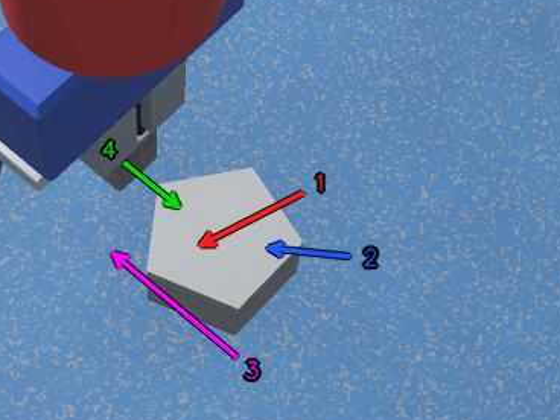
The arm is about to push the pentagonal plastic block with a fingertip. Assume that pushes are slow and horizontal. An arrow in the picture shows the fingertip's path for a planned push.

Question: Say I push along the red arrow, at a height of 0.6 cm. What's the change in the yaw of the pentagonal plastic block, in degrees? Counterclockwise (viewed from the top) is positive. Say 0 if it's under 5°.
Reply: 29

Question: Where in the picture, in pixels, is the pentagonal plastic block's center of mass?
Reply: (218, 249)

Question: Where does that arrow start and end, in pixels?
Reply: From (302, 193) to (201, 244)
